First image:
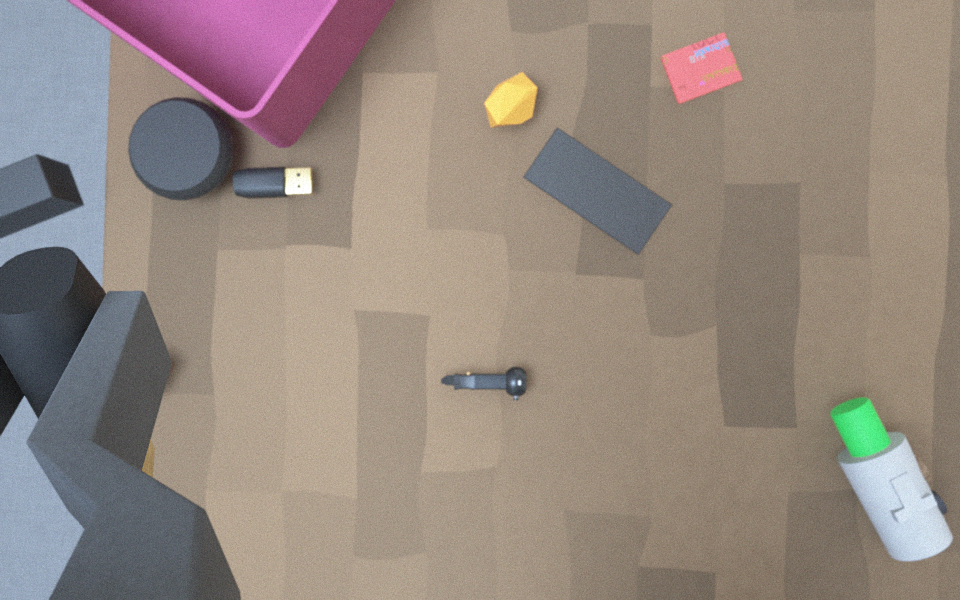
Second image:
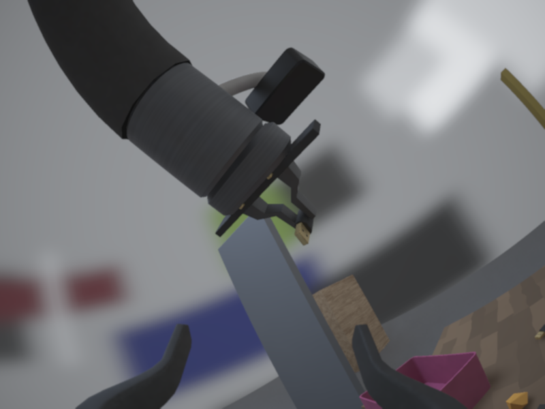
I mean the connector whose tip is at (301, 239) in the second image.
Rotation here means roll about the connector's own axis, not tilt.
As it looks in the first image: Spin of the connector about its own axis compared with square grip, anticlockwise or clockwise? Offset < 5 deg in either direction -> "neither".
Anticlockwise
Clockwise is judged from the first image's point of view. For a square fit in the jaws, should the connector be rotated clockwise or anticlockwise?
Clockwise
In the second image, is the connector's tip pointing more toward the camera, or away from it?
Toward
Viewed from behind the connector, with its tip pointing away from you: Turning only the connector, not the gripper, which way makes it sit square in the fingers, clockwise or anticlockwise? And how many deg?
15 deg clockwise
